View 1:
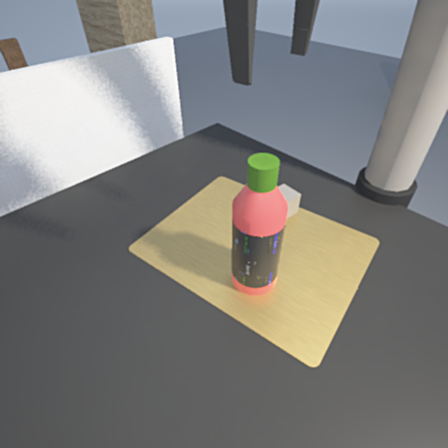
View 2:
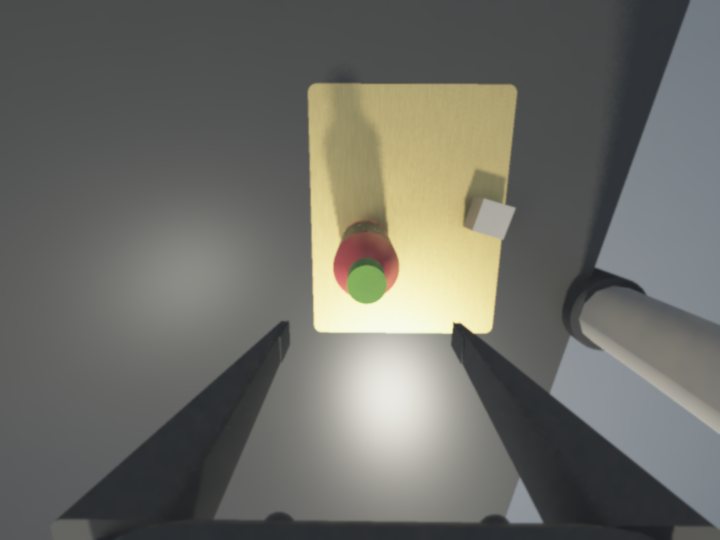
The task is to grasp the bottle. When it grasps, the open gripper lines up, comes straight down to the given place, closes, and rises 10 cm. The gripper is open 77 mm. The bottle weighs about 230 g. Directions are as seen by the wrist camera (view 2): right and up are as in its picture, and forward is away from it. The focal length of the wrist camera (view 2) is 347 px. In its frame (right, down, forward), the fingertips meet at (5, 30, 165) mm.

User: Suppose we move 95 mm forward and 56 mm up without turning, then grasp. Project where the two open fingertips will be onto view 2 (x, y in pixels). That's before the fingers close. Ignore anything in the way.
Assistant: (315, 235) and (418, 235)

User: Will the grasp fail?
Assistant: Yes

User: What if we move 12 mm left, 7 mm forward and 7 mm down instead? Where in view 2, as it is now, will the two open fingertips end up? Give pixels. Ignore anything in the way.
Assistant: (269, 343) and (424, 344)

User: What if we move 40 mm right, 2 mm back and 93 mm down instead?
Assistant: (374, 530) and (539, 532)

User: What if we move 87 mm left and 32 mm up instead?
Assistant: (107, 266) and (268, 267)

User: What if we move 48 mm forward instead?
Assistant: (305, 318) and (431, 319)

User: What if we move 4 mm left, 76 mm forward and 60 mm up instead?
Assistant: (306, 226) and (417, 226)

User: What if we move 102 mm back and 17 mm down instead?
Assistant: (176, 525) and (601, 529)

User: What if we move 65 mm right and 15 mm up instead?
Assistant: (425, 301) and (588, 302)

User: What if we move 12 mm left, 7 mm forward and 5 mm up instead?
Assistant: (269, 320) and (424, 321)
